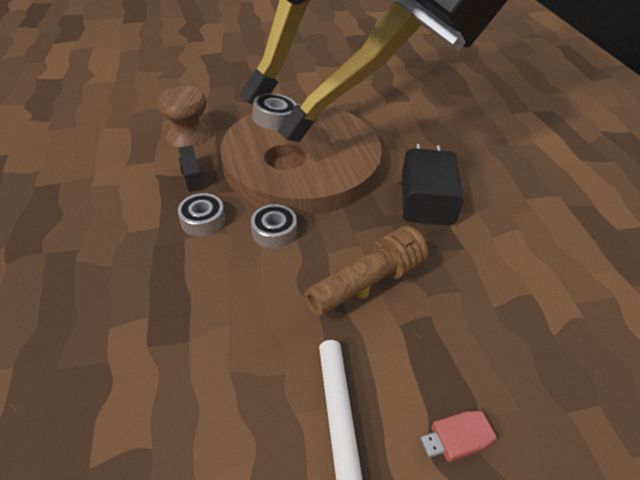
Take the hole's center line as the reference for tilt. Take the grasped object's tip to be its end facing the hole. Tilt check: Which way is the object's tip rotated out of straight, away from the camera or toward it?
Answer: The tip is rotated 4° toward the camera.
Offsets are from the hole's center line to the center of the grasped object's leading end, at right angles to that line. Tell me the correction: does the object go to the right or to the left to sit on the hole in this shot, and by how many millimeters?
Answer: To the right, 5.9 millimeters
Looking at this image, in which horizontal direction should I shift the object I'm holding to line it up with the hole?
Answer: To the right.
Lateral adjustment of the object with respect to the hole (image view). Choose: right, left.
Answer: Right
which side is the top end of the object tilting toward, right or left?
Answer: right
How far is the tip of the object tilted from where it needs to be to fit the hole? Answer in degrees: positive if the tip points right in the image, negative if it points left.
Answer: -10°
